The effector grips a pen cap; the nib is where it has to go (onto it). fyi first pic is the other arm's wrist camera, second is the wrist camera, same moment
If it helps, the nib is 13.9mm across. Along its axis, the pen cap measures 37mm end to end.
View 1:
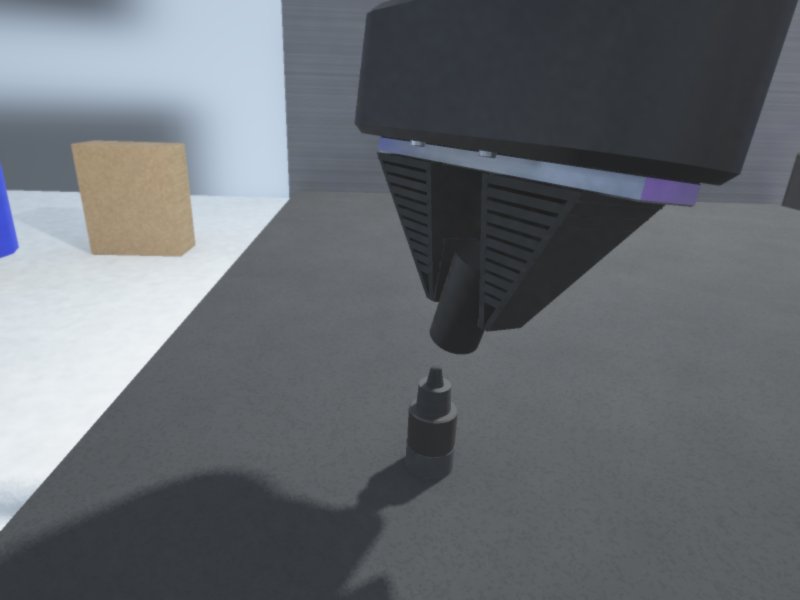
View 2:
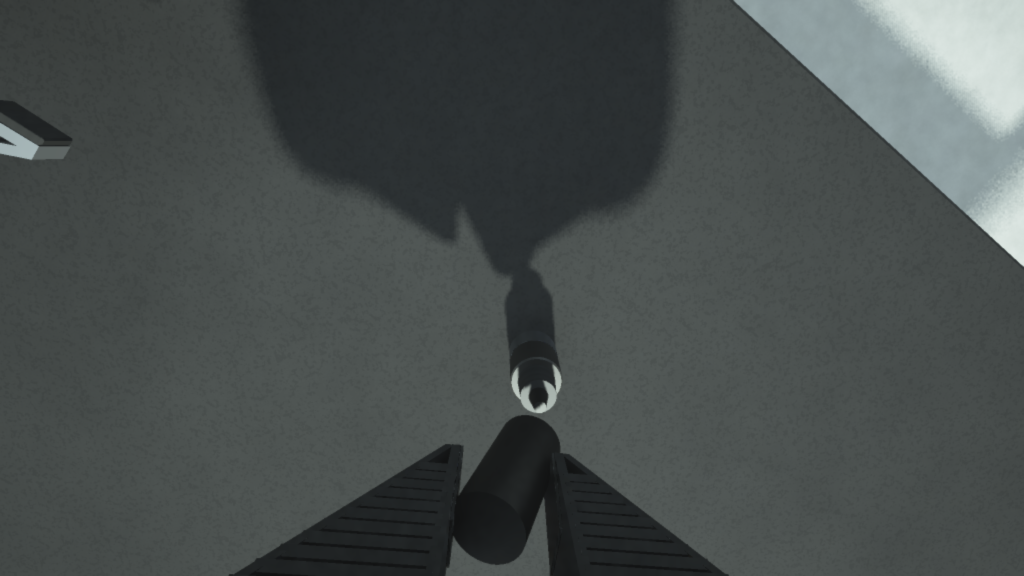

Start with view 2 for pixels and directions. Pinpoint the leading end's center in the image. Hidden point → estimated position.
(530, 443)
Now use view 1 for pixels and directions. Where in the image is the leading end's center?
(454, 337)
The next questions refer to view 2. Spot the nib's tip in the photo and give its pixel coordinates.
(539, 407)
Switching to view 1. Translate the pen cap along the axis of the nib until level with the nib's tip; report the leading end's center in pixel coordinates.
(451, 368)
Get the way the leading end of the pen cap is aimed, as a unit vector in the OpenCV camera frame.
[-0.20, 0.78, 0.60]
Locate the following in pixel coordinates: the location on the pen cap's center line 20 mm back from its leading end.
(469, 295)
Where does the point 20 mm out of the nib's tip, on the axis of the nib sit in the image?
(439, 320)
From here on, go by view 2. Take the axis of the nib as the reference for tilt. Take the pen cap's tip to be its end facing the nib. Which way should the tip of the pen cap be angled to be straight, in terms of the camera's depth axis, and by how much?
Toward the camera, 4°
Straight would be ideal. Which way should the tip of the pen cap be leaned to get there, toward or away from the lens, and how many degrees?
Toward the lens, 4°
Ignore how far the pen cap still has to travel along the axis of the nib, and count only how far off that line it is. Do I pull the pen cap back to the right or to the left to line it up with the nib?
right
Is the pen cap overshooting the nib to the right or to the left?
left
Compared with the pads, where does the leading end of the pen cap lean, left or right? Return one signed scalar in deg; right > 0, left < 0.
19
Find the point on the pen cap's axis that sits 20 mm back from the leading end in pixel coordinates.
(509, 483)
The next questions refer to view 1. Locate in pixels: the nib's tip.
(436, 367)
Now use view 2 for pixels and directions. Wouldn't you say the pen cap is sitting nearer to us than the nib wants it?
No
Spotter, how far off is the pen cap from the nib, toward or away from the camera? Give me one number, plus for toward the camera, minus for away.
-4.0 mm
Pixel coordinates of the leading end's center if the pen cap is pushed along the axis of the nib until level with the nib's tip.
(528, 419)
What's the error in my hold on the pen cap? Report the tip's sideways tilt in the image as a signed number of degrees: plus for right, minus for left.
18°
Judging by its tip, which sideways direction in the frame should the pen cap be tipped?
Left
